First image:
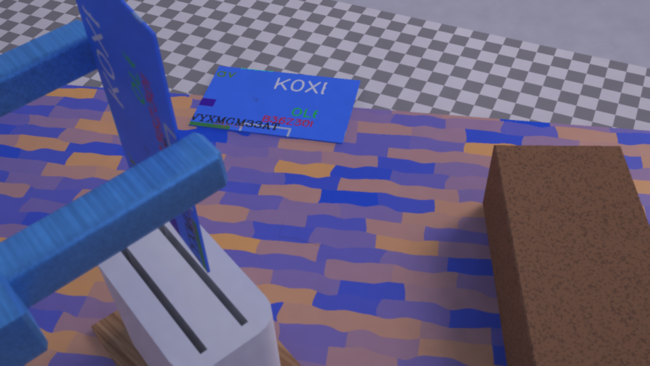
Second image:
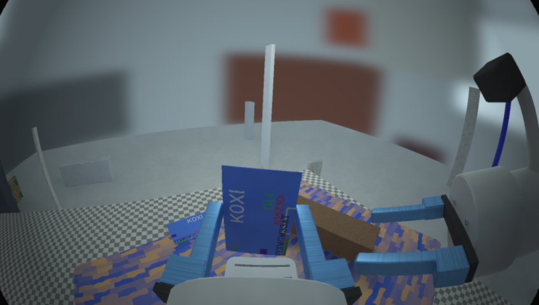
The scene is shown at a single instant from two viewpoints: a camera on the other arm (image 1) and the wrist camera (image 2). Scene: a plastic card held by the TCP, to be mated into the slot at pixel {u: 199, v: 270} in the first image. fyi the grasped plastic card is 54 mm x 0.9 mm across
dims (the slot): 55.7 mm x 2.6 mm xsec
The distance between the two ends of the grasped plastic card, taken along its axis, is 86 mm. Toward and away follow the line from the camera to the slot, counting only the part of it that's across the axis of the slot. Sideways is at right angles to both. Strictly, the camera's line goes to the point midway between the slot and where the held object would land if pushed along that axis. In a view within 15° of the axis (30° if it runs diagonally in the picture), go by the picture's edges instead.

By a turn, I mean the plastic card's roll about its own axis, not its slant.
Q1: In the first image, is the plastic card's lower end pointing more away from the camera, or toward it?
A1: away
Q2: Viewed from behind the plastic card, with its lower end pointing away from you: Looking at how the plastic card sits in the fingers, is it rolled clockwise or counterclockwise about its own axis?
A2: clockwise
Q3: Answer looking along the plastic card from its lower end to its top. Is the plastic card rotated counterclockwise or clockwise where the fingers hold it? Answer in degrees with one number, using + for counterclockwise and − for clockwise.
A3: 3
